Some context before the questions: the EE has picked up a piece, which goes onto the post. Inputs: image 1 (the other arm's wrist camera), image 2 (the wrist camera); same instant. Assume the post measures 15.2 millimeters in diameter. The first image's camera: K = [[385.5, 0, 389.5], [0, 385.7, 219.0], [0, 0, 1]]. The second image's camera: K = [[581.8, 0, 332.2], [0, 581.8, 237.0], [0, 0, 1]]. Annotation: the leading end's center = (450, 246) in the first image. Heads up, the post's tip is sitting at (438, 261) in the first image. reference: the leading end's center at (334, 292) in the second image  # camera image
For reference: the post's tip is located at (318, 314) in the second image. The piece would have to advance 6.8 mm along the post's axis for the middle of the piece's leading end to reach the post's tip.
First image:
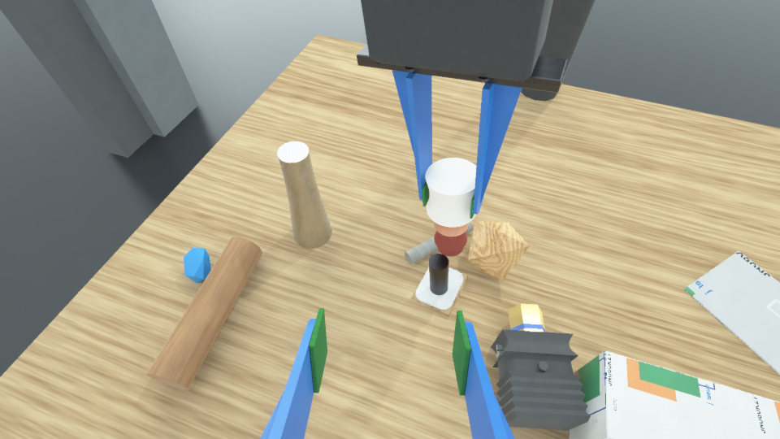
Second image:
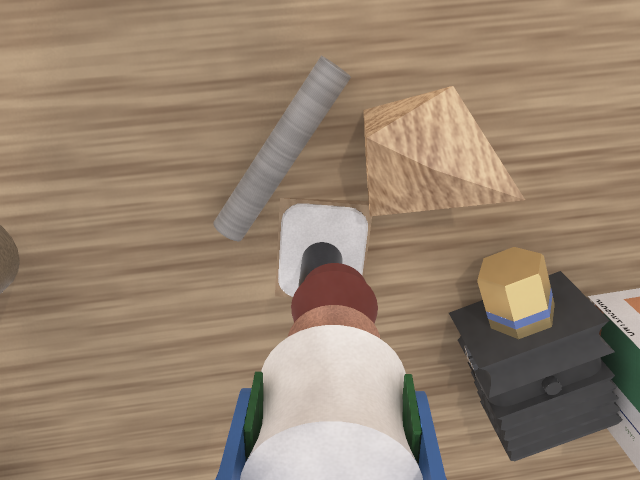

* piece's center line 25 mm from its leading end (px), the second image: (333, 341)

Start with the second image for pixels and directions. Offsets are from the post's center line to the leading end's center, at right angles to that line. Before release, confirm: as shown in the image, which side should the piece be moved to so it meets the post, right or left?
Left

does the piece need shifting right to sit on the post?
no

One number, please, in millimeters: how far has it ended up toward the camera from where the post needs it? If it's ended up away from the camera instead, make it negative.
+12.2 mm

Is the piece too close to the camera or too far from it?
Too close
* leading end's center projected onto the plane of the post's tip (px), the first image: (450, 251)
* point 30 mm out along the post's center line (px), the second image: (315, 374)
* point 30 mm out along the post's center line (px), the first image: (438, 237)

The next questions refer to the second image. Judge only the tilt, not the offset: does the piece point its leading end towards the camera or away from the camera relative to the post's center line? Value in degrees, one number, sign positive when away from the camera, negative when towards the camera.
0.0
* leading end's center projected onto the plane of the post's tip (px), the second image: (334, 281)
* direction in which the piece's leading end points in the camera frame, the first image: [0.10, 0.65, 0.75]
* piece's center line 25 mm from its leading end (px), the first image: (451, 225)

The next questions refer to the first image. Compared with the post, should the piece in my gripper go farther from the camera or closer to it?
It should go closer to the camera.
